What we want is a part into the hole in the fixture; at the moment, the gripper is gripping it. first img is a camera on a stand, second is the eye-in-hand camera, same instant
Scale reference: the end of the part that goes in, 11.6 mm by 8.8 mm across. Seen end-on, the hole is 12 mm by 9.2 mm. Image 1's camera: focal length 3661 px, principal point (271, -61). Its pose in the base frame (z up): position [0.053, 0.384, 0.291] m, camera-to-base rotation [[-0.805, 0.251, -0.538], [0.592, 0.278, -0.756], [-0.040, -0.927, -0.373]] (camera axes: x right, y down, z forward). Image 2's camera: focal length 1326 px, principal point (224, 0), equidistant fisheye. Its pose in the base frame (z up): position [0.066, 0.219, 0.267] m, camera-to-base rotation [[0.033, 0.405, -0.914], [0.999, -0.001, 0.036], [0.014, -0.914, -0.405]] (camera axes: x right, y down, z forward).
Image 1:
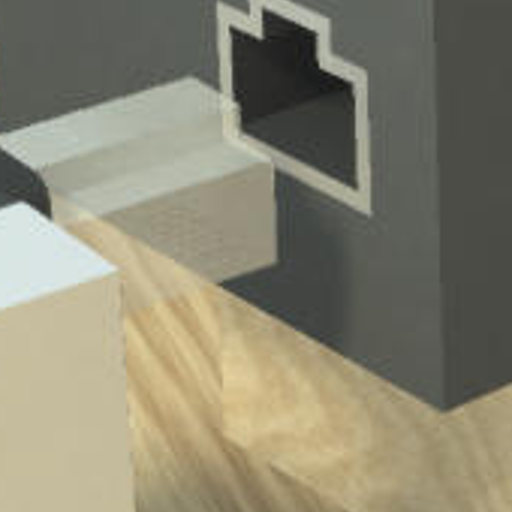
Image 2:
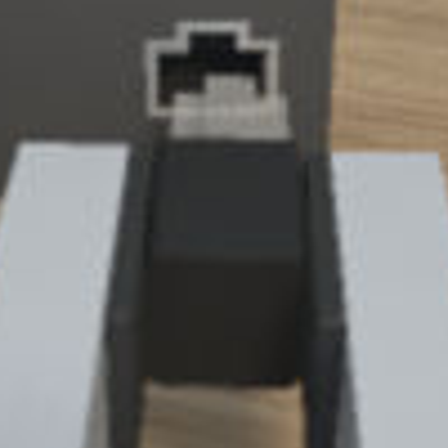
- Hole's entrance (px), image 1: (293, 106)
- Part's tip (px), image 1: (222, 174)
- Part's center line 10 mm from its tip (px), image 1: (75, 222)
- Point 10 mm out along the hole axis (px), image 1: (158, 155)
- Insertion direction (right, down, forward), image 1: [0.79, -0.26, 0.56]
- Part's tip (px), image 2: (230, 122)
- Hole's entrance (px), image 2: (212, 78)
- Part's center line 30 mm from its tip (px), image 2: (225, 292)
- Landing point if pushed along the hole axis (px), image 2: (226, 93)
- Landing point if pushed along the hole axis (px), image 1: (310, 142)
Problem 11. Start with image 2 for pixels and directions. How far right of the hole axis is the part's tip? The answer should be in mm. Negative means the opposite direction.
1.3
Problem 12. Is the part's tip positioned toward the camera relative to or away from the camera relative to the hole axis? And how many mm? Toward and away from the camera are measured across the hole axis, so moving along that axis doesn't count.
Away, 2.0 mm
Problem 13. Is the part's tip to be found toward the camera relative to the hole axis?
No
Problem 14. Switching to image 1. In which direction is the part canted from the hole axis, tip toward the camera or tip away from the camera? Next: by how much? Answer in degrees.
Toward, 4°
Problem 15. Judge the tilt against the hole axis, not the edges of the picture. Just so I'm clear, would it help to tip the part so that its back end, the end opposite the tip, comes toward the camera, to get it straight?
Yes
